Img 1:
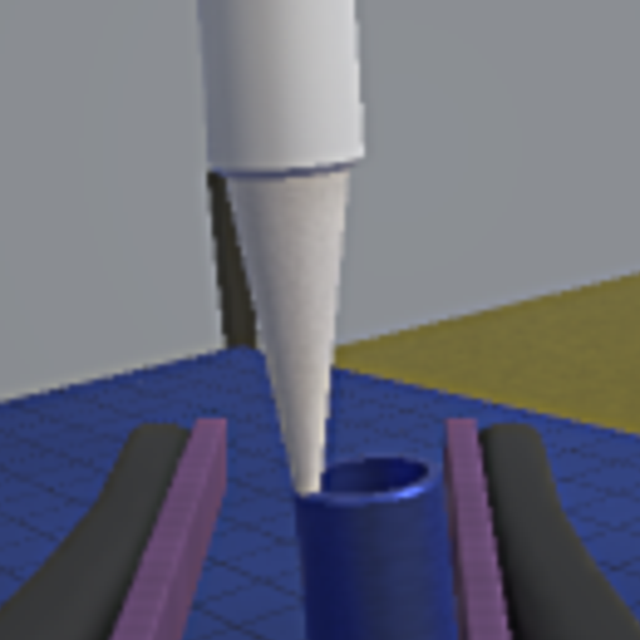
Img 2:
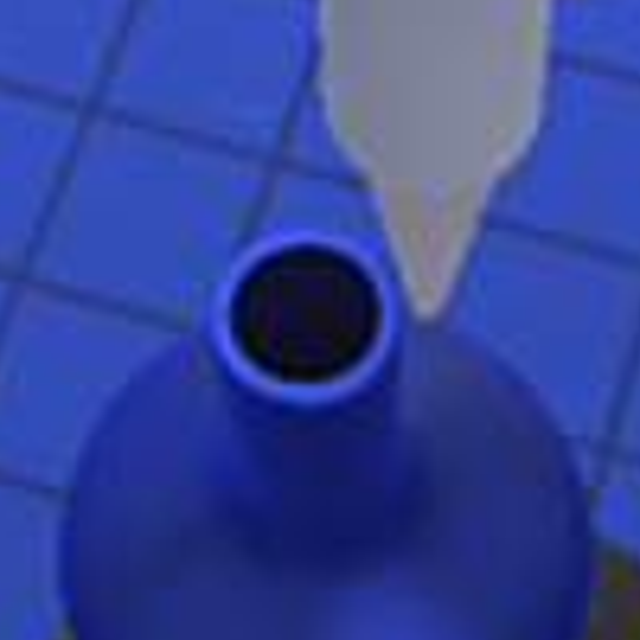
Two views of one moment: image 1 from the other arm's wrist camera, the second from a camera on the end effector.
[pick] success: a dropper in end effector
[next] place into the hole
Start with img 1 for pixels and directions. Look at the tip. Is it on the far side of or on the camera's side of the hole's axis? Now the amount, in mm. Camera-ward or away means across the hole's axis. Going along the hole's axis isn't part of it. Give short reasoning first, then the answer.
Img 1: tip at (307, 489), hole at (367, 475)
Img 2: tip at (427, 303), hole at (305, 313)
Let g be the gap along the axis, d the offset away from img 1's camera, and s the offset to the right in img 1
s ≈ -5.9 mm
In img 1 it looks -0.7 mm out along the axis: 0.96 g + 0.28 d + 0.01 s = -0.7
In img 2 it looks 9.6 mm across the axis (right is positive): -0.83 d - 0.56 s = 9.6
Solving: g = 1.5 mm, d = -7.6 mm
Final answer: 7.6 mm to the camera's side
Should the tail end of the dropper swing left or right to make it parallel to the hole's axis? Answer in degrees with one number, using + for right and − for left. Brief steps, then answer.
Tip at (307, 489)
30 mm back along its center line: (287, 175)
If it were straight, that would be at (276, 175)
The difference has a component of 10.4 px right
At about 10.82 px/mm, that's 10.4 / 10.82 = 1.0 mm
Its tail end leans asin(1.0 / 30) = 2° that way, so its tip points left
Final answer: -2
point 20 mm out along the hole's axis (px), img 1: (349, 277)
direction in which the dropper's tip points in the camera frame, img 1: [0.06, 0.99, 0.12]
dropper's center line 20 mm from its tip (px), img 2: (430, 182)
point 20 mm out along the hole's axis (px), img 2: (295, 203)
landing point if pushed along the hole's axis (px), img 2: (427, 311)
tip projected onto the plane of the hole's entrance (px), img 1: (308, 505)
